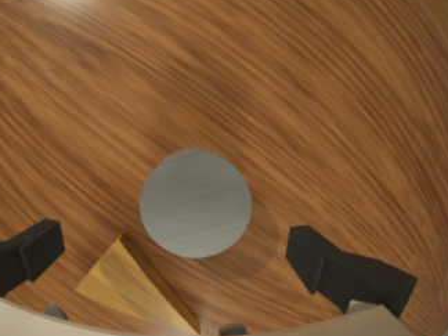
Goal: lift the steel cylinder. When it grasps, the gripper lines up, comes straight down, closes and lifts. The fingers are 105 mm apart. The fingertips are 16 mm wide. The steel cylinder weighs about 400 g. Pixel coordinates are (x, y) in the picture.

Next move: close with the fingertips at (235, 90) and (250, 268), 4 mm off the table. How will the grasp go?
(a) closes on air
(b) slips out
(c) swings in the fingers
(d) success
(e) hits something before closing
b
